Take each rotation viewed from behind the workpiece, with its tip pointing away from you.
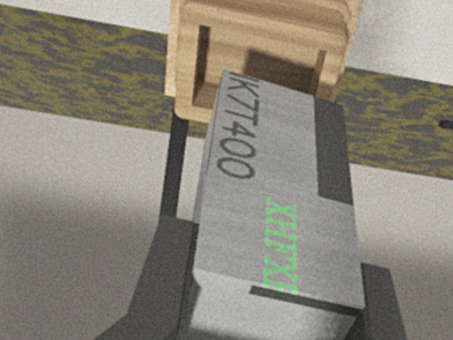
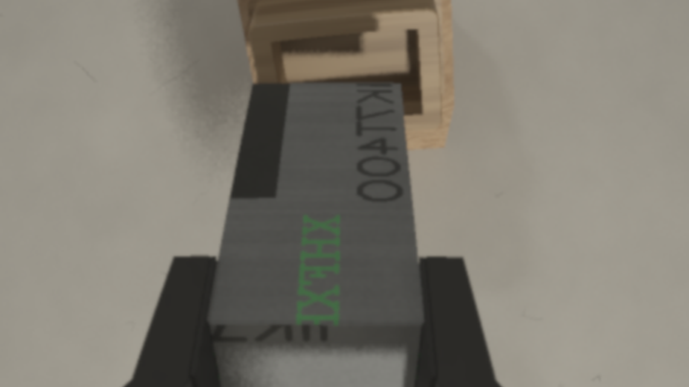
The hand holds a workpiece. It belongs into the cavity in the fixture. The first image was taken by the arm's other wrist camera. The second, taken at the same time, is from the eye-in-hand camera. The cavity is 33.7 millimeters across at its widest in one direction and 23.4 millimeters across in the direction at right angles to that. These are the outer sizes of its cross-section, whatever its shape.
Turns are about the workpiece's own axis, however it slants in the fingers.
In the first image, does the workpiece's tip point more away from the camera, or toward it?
Away
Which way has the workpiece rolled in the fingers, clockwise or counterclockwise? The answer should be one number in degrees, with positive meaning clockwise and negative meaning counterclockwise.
0
